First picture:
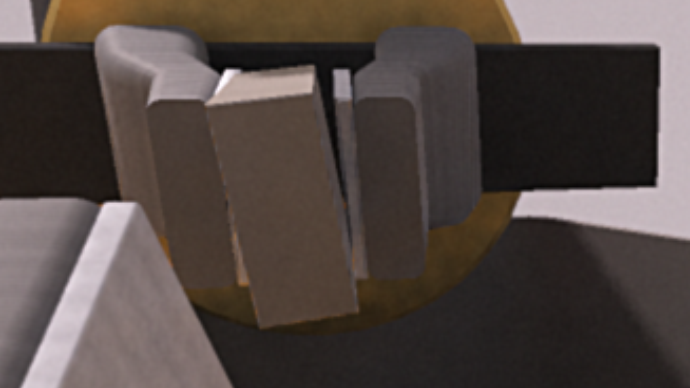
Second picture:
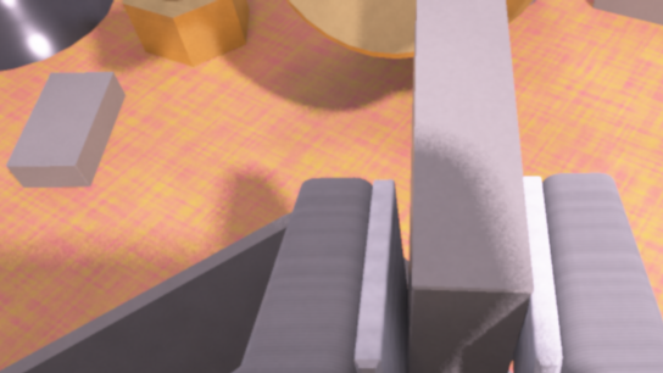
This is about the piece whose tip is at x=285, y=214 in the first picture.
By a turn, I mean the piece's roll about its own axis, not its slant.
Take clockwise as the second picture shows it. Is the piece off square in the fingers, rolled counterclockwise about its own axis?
no
